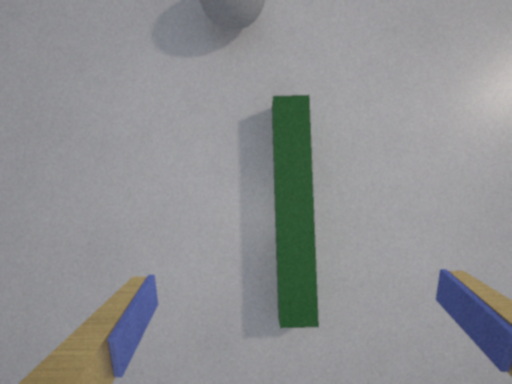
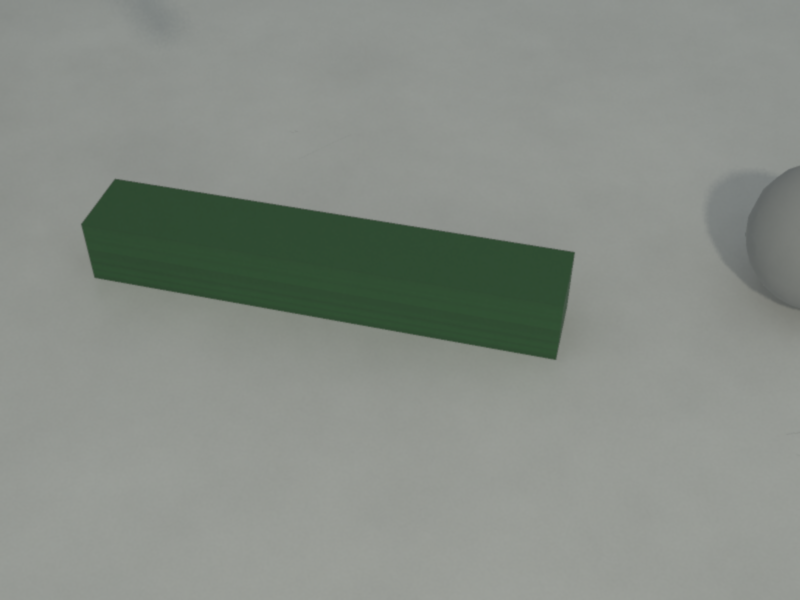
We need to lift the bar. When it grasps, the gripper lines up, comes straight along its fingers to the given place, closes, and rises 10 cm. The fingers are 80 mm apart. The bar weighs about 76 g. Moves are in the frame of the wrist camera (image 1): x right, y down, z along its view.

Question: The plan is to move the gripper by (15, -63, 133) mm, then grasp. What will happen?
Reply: It's held firmly, and lifts cleanly.

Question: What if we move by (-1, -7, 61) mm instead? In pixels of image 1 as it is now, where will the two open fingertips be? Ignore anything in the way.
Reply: (193, 235) and (360, 232)

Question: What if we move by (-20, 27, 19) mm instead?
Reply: (117, 349) and (348, 345)
